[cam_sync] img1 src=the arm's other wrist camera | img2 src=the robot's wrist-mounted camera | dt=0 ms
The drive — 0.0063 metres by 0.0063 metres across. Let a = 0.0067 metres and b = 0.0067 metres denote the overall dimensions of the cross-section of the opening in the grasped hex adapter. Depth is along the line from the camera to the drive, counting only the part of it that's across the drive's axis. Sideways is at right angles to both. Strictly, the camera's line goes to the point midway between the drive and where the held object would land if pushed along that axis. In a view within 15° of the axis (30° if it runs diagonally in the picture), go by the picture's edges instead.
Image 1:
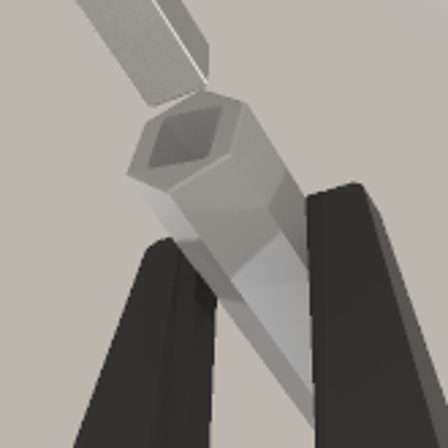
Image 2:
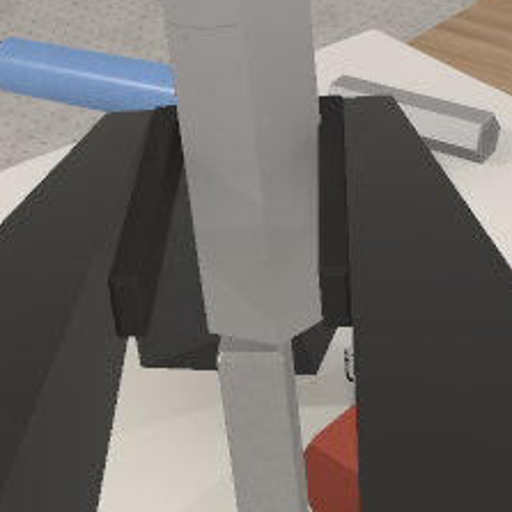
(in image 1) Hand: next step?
Roll the grasped hex adapter 14° clockwise, as seen from its back end. Move the grasped hex adapter 2.7 mm right and 0.8 mm to the far side. Then slide it straight on.
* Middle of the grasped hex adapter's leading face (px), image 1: [185, 136]
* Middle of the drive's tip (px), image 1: [181, 79]
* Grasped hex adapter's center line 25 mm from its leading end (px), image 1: [291, 294]
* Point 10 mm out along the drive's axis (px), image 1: [227, 150]
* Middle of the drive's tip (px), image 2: [252, 334]
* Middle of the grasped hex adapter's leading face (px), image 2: [268, 301]
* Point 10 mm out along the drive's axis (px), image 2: [241, 246]
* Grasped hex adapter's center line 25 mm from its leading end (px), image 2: [240, 58]
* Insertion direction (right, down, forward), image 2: [0.10, 0.91, 0.41]
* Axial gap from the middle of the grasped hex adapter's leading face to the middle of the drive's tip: 5.2 mm
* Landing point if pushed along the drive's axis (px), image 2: [273, 346]
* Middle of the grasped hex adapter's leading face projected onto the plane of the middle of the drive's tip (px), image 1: [160, 99]
